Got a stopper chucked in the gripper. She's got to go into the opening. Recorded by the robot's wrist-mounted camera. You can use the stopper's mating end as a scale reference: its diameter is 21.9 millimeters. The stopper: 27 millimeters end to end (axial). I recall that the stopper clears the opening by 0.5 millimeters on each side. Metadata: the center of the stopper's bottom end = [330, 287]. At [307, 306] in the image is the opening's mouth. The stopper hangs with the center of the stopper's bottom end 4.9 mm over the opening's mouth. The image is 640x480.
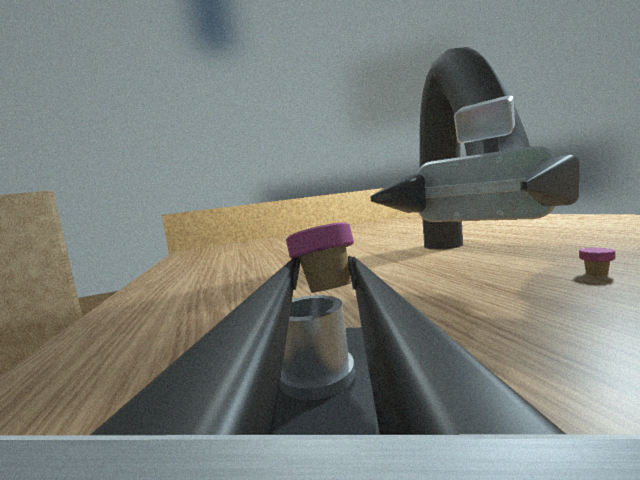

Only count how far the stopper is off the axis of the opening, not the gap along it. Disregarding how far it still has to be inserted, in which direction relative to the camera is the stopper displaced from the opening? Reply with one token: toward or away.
away
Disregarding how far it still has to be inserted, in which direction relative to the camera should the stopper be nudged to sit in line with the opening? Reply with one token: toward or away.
toward
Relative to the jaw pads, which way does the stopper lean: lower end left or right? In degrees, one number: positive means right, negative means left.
13
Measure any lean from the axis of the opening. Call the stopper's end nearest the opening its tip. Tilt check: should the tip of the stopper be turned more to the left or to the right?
left
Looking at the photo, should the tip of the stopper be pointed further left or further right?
It should be pointed further left.
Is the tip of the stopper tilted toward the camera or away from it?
toward
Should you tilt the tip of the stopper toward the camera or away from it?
away
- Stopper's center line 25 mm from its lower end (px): [318, 235]
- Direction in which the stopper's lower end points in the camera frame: [0.23, 0.97, -0.10]
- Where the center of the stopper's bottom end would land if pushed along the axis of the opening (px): [332, 298]
